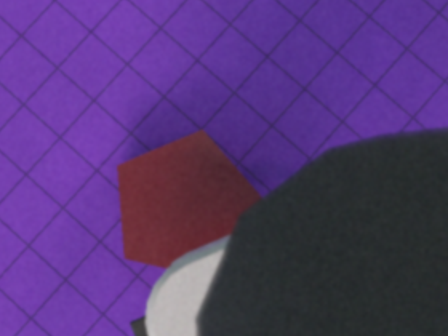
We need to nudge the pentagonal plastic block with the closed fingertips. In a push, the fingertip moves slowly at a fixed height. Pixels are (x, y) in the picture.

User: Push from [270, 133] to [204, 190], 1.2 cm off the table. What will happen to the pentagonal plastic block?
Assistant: It slides along with almost no turn.
